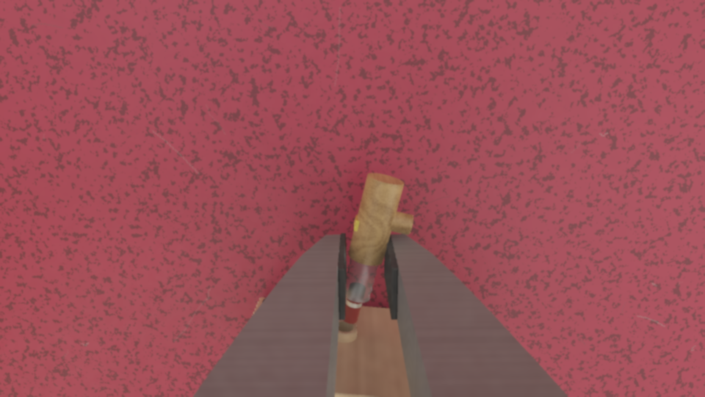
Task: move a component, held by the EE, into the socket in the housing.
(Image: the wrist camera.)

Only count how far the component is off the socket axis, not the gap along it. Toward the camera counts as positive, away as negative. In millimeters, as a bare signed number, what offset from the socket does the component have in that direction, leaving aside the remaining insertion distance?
-1.4

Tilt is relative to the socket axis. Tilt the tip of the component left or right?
Right

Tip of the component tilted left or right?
Left

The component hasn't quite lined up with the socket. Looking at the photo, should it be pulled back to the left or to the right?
It should be pulled back to the left.
